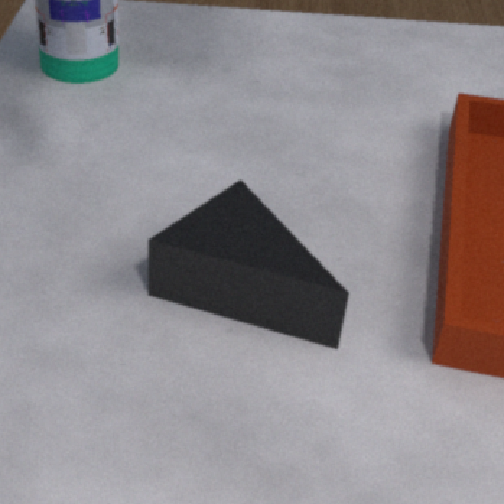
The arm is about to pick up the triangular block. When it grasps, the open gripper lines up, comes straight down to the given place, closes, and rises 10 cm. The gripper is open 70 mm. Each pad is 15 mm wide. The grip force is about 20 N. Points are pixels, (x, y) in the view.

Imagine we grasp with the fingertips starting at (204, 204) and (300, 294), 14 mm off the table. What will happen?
A finger hits the triangular block on the way in.
